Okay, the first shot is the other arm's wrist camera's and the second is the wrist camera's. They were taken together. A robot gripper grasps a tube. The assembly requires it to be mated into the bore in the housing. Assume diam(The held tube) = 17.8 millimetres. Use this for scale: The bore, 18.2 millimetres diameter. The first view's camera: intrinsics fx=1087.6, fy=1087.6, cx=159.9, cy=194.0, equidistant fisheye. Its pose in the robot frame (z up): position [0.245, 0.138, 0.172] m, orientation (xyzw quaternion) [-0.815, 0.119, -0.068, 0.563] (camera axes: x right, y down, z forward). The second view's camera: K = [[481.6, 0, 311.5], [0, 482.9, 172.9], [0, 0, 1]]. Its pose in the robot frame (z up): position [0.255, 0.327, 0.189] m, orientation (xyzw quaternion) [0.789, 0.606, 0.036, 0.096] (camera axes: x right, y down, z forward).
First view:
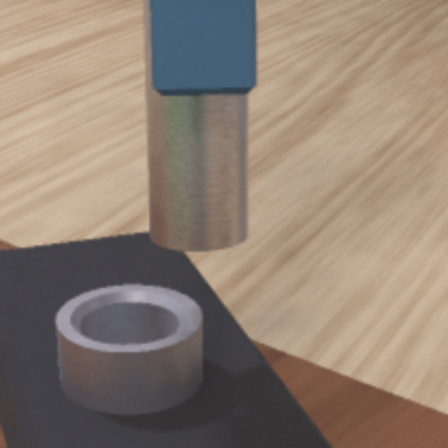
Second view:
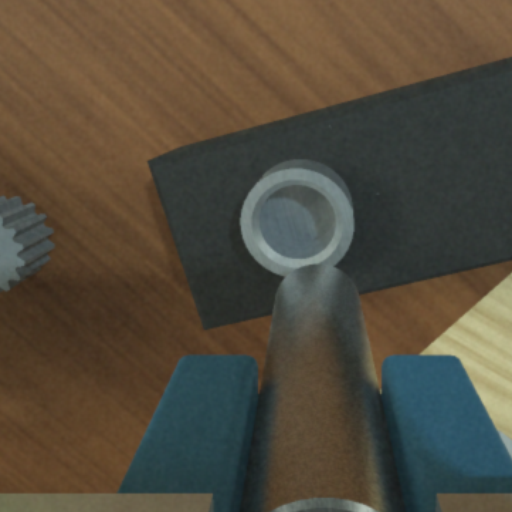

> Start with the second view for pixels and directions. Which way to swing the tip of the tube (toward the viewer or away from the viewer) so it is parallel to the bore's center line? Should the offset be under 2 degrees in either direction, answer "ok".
ok
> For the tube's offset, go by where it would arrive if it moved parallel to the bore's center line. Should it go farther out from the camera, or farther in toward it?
Farther in toward the camera, 11.8 mm.
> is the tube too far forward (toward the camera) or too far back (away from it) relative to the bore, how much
too far back, 11.8 mm
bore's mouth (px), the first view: (129, 316)
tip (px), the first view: (199, 234)
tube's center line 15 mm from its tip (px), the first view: (197, 153)
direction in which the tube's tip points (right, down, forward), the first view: [0.03, 0.95, 0.30]
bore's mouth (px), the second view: (296, 224)
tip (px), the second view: (317, 304)
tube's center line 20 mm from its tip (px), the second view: (318, 359)
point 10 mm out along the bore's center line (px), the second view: (292, 238)
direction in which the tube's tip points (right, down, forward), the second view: [0.00, -0.19, 0.98]
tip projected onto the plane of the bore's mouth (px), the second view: (320, 277)
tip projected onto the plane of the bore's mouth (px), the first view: (199, 301)
